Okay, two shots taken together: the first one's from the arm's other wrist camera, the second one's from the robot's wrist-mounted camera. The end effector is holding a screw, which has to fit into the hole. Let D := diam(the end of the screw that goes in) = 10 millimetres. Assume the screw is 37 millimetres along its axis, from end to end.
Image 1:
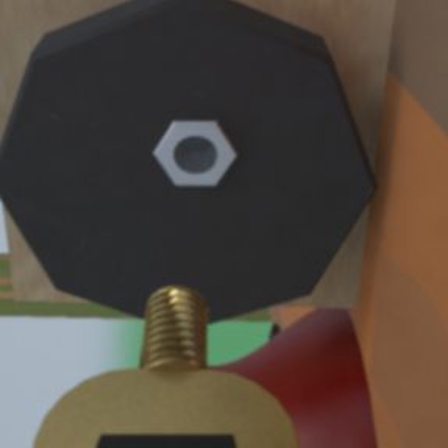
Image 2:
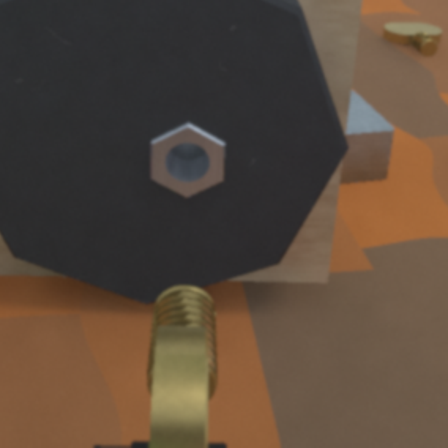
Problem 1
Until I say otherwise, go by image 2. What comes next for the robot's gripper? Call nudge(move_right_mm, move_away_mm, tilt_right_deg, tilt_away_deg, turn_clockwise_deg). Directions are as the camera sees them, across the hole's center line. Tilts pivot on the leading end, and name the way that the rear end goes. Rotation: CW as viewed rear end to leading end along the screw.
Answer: nudge(-0.6, 1.7, 0, 0, 0)
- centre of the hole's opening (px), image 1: [195, 155]
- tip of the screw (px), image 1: [177, 308]
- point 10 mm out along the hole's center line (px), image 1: [194, 179]
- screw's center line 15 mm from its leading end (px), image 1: [171, 388]
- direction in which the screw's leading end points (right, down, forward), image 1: [0.03, -0.39, 0.92]
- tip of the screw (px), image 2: [184, 308]
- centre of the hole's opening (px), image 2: [187, 162]
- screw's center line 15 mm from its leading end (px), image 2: [181, 387]
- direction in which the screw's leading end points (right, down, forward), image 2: [0.00, -0.37, 0.93]
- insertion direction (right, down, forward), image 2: [0.00, -0.36, 0.93]
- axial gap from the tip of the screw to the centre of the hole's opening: 48.8 mm
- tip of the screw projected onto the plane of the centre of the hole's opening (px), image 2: [190, 156]
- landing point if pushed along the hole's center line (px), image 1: [188, 152]
